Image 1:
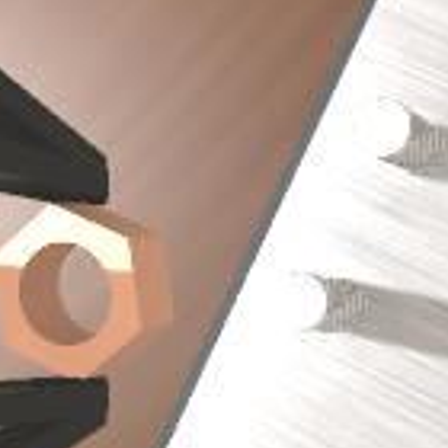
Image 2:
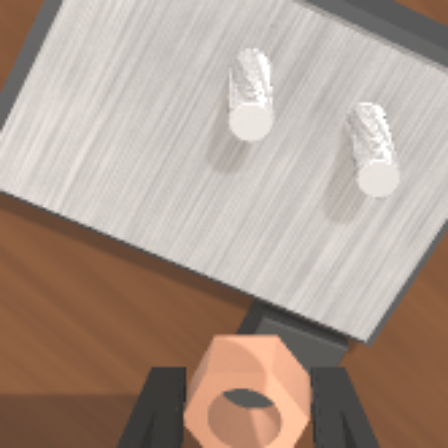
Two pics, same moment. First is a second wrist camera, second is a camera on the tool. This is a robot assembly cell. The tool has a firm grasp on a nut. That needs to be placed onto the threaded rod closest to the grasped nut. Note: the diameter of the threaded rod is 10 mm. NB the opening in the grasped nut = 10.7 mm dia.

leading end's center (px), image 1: (102, 286)
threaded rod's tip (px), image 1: (299, 301)
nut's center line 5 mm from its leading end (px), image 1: (80, 290)
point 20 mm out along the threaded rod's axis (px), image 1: (259, 298)
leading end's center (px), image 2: (251, 379)
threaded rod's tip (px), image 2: (250, 122)
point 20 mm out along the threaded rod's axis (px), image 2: (251, 171)
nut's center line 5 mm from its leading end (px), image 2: (247, 402)
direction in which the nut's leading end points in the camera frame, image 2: [0.12, -0.33, 0.94]
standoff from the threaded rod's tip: 77.0 mm
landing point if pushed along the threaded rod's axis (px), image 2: (250, 129)
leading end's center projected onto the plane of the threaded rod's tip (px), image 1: (308, 302)
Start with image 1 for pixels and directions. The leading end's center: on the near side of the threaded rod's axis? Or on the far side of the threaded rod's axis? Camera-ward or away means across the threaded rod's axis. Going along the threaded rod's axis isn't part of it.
near side
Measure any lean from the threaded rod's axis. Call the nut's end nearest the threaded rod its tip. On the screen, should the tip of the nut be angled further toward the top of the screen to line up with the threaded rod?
No
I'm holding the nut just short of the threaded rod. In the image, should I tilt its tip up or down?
Down
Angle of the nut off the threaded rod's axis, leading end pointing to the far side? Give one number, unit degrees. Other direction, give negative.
-1
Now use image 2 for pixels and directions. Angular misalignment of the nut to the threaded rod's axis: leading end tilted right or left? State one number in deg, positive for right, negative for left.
7
